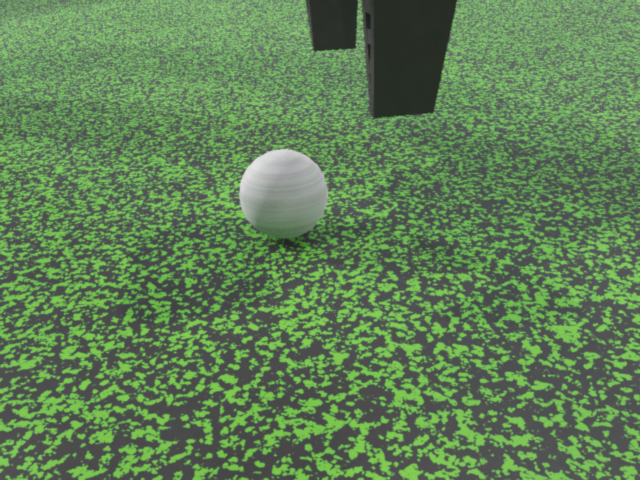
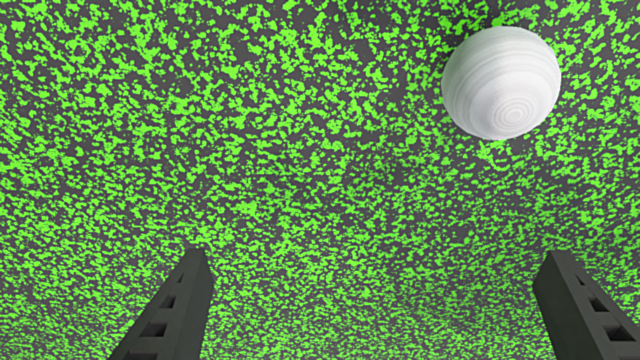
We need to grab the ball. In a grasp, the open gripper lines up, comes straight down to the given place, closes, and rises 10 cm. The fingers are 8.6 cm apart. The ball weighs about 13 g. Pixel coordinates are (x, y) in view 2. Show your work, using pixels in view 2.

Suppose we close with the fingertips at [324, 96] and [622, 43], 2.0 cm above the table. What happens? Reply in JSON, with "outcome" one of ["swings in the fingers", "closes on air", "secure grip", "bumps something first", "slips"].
Way in: clear.
The fingers overlap it by 1.4 cm from their tips.
Width at the pads: 3.2 cm
Once gripped, the pads press on it about 15° from head-on.
Weight: about 13 g
Center of mass: [498, 84], 0.9 cm horizontally from the middle of where it's gripped
The pads can hold that.
Answer: {"outcome": "secure grip"}
